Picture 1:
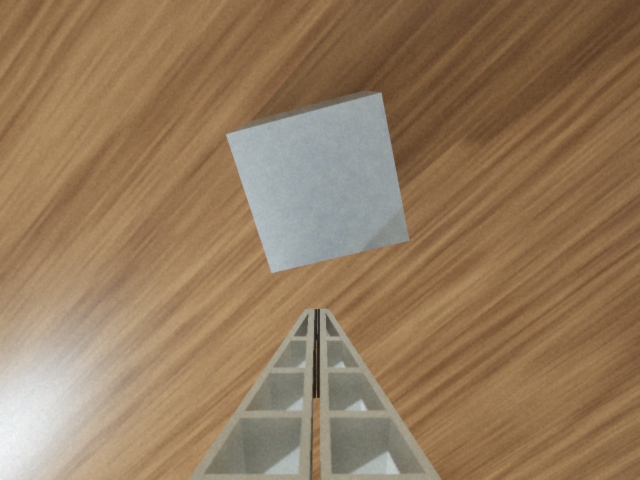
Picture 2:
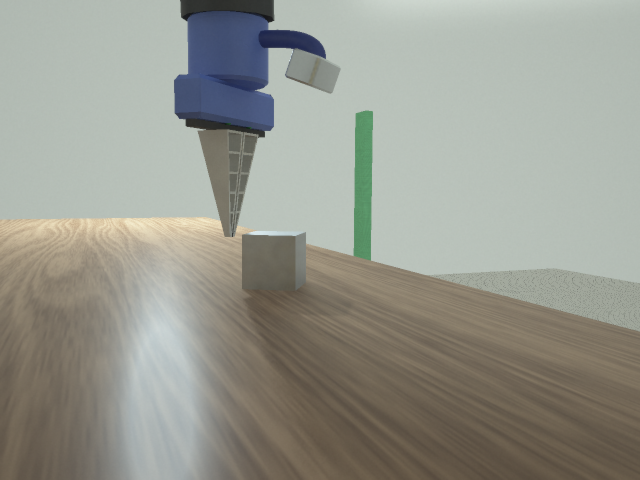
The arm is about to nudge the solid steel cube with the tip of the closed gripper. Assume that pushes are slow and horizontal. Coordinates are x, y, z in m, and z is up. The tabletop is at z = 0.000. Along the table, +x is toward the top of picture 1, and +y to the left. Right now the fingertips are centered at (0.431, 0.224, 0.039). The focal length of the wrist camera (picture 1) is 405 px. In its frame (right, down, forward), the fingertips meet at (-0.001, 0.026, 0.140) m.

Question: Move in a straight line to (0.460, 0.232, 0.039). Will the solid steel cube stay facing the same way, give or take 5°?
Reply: No.
